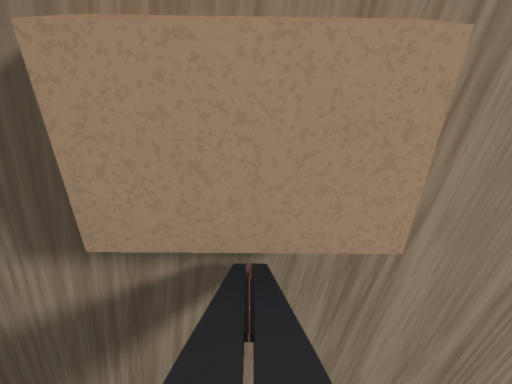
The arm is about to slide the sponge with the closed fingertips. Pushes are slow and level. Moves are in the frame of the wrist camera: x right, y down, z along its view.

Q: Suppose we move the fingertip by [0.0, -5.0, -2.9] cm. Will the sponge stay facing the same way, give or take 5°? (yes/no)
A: yes

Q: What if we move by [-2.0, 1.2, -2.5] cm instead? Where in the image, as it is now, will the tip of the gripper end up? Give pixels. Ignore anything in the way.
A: [185, 325]

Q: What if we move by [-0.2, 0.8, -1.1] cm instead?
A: [244, 298]

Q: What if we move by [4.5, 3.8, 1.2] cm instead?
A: [356, 351]

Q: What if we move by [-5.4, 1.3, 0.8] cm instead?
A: [118, 296]
